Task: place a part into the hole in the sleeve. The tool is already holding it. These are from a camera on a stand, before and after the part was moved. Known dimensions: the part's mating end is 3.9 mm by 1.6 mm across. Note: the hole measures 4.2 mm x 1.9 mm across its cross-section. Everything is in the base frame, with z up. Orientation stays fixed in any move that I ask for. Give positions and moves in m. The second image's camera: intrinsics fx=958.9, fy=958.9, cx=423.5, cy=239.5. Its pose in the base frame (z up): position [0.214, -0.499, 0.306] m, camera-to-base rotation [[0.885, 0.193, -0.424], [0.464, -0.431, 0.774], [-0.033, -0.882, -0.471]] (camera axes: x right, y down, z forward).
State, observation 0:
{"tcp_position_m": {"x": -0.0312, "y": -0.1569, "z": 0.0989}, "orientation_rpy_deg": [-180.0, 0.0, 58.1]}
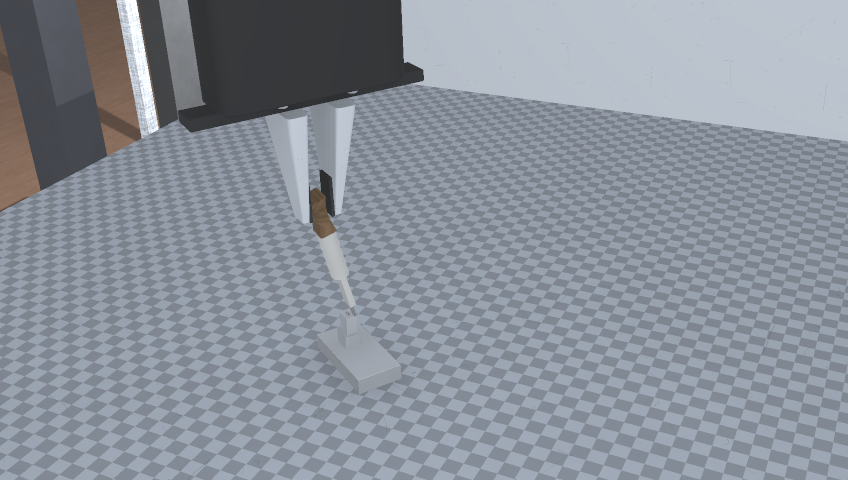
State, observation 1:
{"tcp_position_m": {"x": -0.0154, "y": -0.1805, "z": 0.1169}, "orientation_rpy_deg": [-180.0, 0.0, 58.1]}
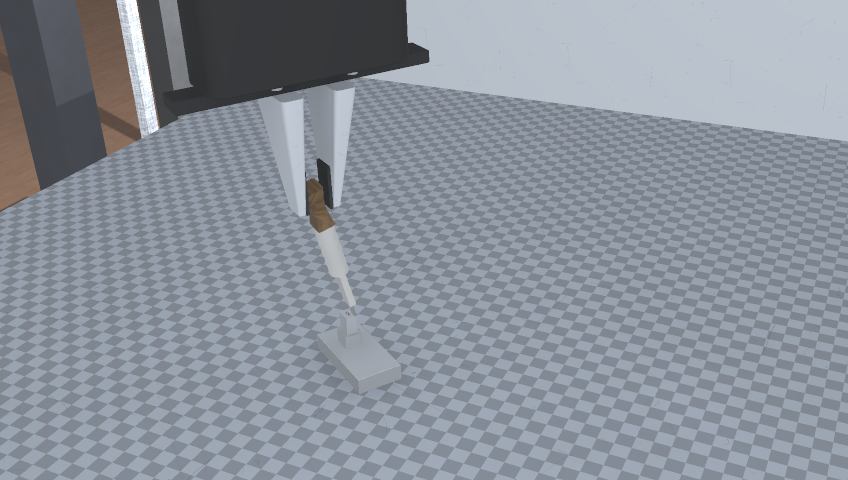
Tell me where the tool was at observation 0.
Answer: {"x": -0.0312, "y": -0.1569, "z": 0.0989}
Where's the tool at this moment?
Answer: {"x": -0.0154, "y": -0.1805, "z": 0.1169}
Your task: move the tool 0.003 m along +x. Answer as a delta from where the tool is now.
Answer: {"x": 0.0030, "y": 0.0000, "z": 0.0000}
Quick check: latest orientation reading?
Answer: [-180.0, 0.0, 58.1]
